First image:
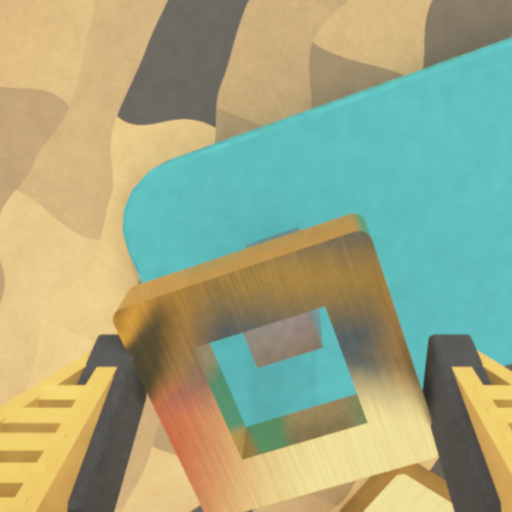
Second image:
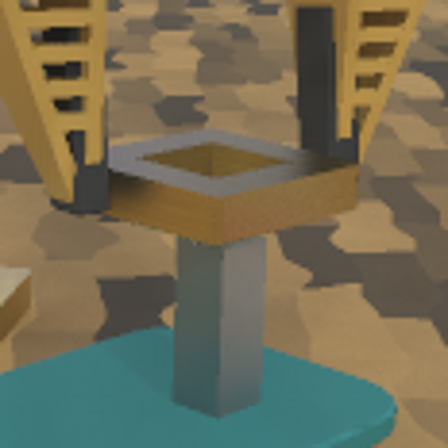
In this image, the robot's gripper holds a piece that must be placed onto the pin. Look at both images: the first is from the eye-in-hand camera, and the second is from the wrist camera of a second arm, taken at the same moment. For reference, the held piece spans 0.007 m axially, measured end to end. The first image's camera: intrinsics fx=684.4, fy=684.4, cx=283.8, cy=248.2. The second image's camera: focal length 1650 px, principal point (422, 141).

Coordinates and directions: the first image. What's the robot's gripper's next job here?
It's lined up and straight, so slide it straight on.
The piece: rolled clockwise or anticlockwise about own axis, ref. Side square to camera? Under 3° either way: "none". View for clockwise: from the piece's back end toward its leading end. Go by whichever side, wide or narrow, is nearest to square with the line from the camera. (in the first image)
Anticlockwise
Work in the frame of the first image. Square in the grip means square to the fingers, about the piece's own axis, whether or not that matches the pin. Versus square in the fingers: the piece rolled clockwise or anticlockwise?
Anticlockwise
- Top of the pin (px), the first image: (278, 328)
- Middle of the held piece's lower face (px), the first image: (282, 357)
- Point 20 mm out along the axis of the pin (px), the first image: (273, 411)
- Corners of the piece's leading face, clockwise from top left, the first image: (123, 288), (362, 209), (432, 422), (214, 485)
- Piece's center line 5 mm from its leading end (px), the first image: (282, 377)
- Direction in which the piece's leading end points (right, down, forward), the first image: [0.02, -0.33, 0.94]
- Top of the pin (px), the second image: (222, 237)
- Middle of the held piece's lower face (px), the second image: (212, 206)
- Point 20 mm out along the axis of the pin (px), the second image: (226, 106)
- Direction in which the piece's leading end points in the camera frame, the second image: [-0.06, 0.97, 0.22]
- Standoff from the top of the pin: 4.4 mm
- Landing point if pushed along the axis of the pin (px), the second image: (211, 234)
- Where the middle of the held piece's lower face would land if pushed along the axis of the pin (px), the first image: (283, 342)
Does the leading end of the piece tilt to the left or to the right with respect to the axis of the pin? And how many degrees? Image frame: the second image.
0°
